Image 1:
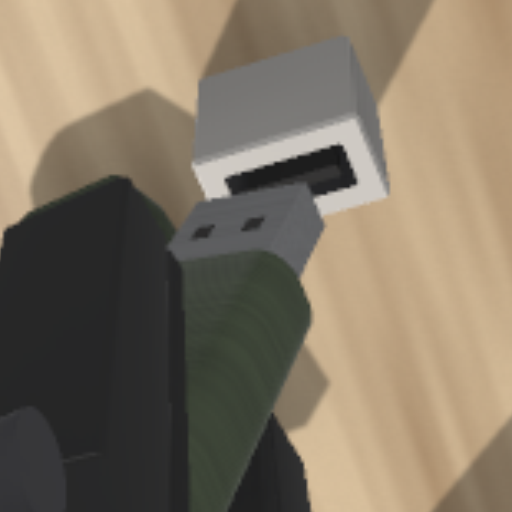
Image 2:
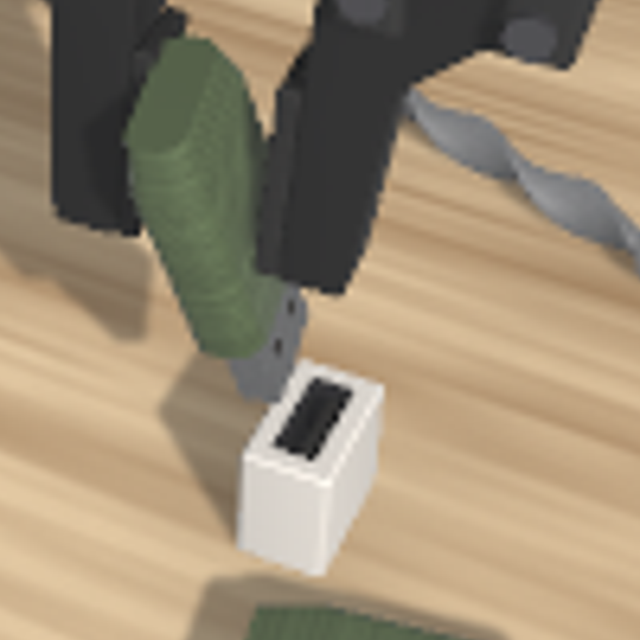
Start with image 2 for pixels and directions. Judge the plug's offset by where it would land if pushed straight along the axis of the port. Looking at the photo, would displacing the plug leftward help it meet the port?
No
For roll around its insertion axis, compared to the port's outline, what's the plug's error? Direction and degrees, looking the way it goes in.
Counterclockwise 5°
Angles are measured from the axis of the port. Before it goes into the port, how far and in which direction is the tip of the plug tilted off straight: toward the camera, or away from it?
14° away from the camera
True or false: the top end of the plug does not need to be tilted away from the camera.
False
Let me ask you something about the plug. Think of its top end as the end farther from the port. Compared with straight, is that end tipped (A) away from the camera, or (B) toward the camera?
B
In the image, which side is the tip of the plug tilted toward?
Right
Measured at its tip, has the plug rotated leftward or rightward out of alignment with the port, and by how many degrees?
Rightward, 15°
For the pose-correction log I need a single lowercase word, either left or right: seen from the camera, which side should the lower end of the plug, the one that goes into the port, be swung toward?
left
